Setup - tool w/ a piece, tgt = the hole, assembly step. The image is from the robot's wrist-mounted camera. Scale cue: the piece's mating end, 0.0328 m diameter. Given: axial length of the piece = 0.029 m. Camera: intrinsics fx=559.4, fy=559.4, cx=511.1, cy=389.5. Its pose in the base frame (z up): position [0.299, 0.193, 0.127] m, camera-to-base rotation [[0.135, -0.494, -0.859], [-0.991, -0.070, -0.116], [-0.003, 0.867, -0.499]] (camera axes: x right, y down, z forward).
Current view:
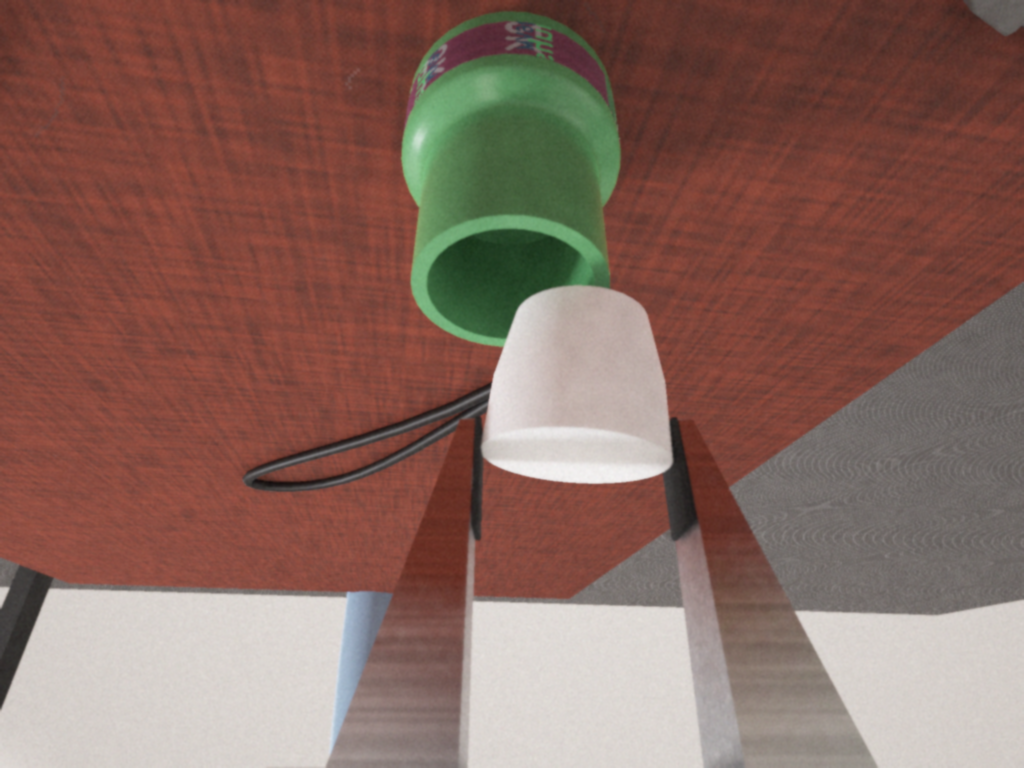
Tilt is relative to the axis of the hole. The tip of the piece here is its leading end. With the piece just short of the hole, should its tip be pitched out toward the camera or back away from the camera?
Back away from the camera

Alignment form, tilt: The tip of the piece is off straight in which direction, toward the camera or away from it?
The tip is off straight by 7° toward the camera.

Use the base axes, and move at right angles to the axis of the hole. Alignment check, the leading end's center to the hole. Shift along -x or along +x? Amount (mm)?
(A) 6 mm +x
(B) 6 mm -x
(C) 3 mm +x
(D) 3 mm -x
C

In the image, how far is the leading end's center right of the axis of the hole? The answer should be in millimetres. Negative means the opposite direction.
14

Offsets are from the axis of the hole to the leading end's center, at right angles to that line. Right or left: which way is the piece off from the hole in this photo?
It's off to the right.

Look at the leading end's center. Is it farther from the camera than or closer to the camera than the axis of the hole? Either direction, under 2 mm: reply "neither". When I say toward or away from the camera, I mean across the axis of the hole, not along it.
Farther

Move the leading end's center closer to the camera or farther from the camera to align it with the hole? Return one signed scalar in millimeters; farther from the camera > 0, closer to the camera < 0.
-6

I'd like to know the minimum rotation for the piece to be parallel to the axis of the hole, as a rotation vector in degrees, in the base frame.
[4, 8, 0]

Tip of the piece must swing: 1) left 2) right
1

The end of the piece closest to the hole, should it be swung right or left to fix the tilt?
It should be swung left.

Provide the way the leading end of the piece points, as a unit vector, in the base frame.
[0.13, -0.07, -0.99]

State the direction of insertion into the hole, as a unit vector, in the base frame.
[0.00, 0.00, -1.00]

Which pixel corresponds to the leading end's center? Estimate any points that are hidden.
[580, 322]

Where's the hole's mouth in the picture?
[510, 290]

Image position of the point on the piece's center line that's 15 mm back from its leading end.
[577, 390]

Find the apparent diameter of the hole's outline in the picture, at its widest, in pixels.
168

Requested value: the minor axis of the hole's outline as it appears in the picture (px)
110

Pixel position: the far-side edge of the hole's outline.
[516, 338]

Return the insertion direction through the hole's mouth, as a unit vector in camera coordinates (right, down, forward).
[0.00, -0.87, 0.50]

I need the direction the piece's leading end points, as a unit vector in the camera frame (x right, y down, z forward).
[0.09, -0.92, 0.39]

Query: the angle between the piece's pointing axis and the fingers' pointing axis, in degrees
9

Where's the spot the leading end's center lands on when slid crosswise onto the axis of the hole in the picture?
[510, 306]

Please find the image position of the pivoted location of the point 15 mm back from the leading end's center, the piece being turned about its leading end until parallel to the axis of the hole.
[585, 386]

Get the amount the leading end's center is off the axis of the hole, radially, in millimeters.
15

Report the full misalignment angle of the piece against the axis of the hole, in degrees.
9
